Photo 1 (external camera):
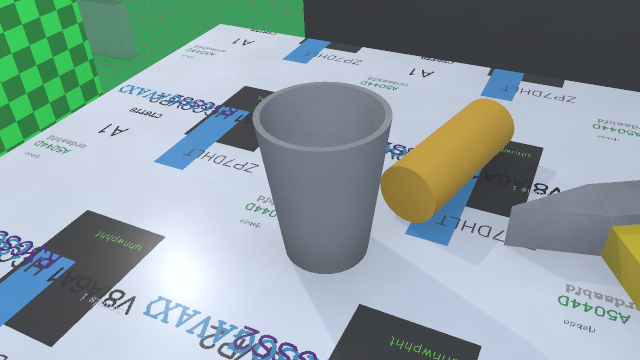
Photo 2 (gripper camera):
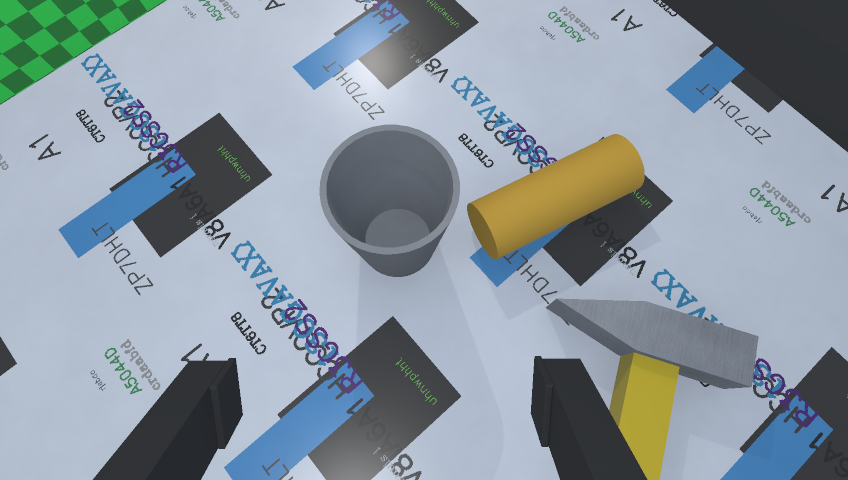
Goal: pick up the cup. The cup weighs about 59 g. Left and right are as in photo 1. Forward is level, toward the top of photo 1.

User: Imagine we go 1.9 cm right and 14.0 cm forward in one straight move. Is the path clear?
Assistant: Yes.
